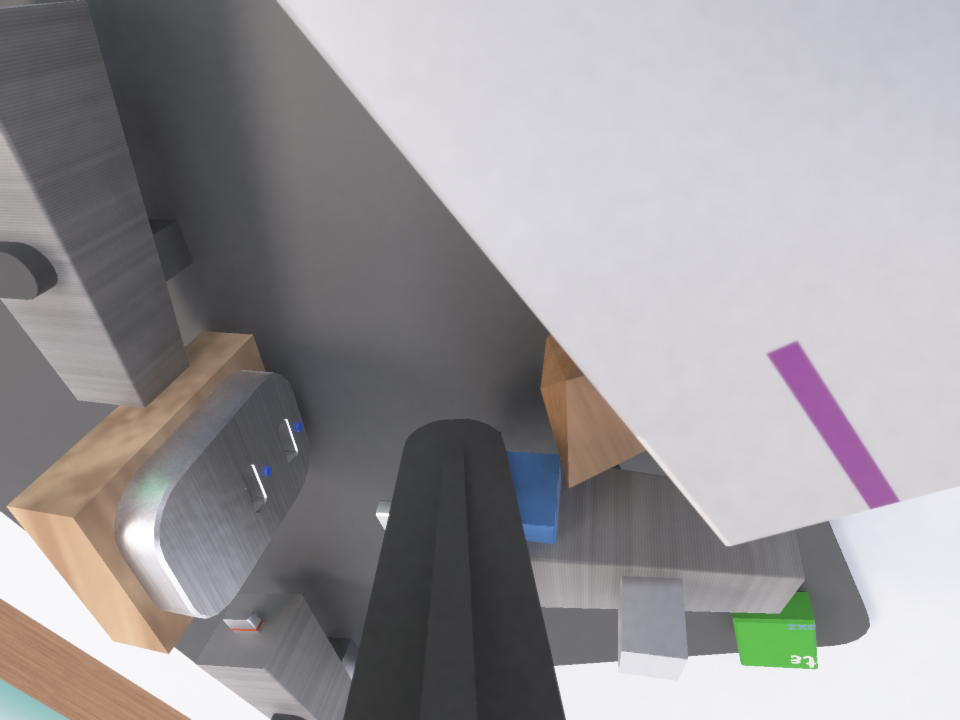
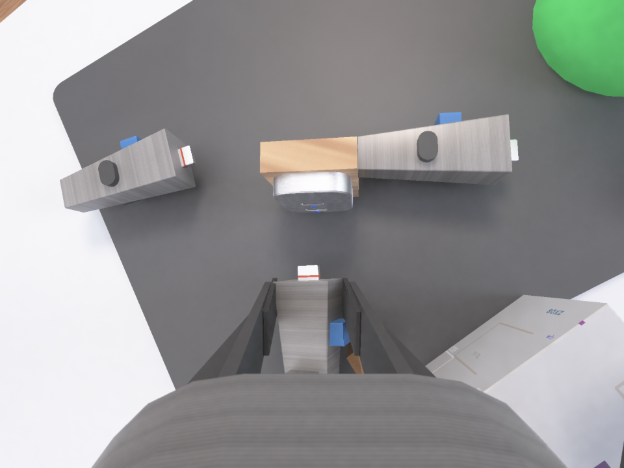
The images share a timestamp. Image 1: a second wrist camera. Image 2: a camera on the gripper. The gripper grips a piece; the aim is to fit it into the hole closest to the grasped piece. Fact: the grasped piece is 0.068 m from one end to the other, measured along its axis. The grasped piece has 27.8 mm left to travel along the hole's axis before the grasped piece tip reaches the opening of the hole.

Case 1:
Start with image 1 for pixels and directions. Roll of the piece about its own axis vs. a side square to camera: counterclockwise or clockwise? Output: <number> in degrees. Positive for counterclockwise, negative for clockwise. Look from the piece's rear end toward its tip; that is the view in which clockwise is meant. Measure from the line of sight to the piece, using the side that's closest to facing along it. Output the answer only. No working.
-24
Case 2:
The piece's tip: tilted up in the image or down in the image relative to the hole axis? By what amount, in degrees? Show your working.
Tip at [384, 518]
50 mm back along its center line: [663, 544]
If it were straight, that would be at [663, 560]
The difference has a component of 15.9 px up in the image
At about 6.22 px/mm, that's 15.9 / 6.22 = 2.6 mm
Its rear end leans asin(2.6 / 50) = 3° that way, so its tip points down in the image
Answer: Down, 3°
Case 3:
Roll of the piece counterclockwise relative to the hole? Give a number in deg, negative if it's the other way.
+14
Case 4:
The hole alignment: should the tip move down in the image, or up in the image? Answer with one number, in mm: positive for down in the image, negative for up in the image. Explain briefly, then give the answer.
Tip at [384, 518], hole at [255, 488]
Gap along the axis ≈ 27.8 mm
Pushed straight in, it lands at [254, 499]
Its miss has a component of 10.2 px down in the image
Scale that way ≈ 5.24 px/mm
Offset = 10.2 / 5.24 = 1.9 mm
Answer: -1.9
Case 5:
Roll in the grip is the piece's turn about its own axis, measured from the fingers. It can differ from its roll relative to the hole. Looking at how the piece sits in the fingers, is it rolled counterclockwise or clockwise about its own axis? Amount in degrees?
Counterclockwise, 23°
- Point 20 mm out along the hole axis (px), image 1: [347, 502]
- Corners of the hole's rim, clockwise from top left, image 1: [252, 464], [266, 499], [257, 513], [242, 477]
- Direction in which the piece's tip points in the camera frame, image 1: [-0.97, -0.02, 0.23]
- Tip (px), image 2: [308, 265]
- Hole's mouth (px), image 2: [312, 204]
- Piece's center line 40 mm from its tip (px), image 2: [312, 358]
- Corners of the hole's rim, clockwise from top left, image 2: [300, 203], [323, 203], [323, 204], [301, 205]
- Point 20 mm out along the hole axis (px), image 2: [312, 248]
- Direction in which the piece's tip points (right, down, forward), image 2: [-0.04, -1.00, 0.09]
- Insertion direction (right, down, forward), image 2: [0.00, -0.99, 0.12]
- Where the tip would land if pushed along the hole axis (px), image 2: [308, 203]
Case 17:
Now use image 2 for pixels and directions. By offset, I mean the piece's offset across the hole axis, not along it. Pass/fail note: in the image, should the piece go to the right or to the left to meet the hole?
To the right
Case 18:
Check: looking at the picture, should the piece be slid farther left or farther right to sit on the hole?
Farther right
